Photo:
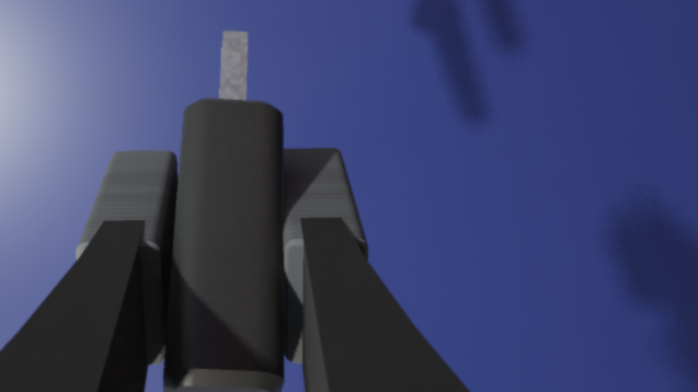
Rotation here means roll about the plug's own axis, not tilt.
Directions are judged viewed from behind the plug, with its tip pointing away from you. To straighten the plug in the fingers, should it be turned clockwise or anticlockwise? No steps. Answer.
Anticlockwise
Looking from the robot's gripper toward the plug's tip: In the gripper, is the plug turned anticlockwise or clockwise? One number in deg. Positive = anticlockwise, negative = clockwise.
-4
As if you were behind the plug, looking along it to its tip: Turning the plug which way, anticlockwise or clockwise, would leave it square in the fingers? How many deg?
Anticlockwise, 4°
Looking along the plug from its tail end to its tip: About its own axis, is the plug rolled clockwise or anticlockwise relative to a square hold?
Clockwise
